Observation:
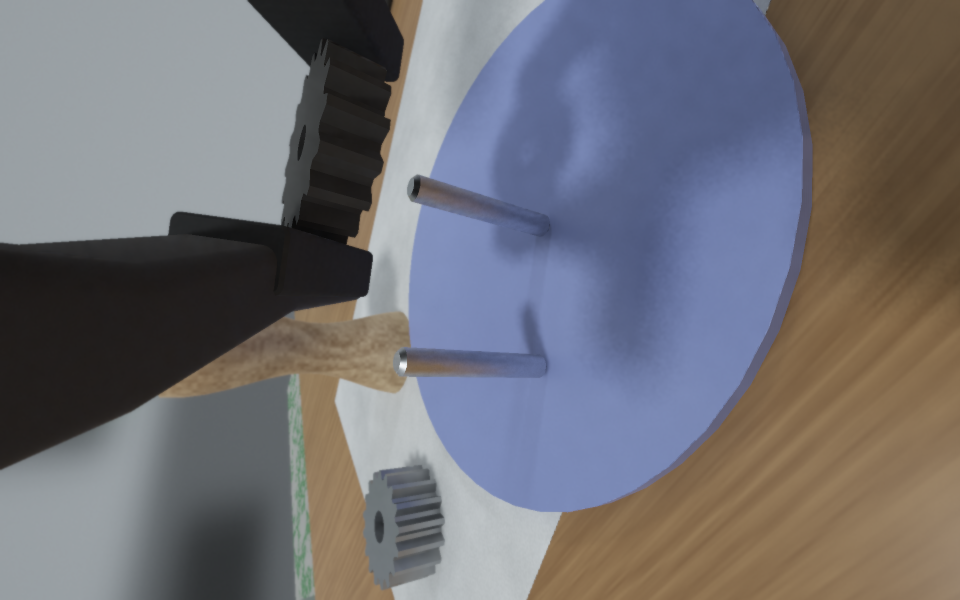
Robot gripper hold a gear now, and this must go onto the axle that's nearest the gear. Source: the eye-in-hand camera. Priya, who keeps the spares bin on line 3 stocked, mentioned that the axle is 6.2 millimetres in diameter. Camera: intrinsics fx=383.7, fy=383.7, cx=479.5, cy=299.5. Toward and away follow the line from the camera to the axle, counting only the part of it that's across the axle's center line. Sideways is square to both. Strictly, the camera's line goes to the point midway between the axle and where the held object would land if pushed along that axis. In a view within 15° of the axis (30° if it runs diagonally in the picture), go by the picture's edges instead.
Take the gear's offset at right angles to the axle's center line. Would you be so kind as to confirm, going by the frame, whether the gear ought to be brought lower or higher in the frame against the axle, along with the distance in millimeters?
Lower, 1.8 mm
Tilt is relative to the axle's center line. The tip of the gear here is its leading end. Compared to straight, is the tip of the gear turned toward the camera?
No
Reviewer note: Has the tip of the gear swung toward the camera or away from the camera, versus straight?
The tip has swung 2° away from the camera.
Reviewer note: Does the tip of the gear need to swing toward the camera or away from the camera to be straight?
The tip needs to swing 2° toward the camera.
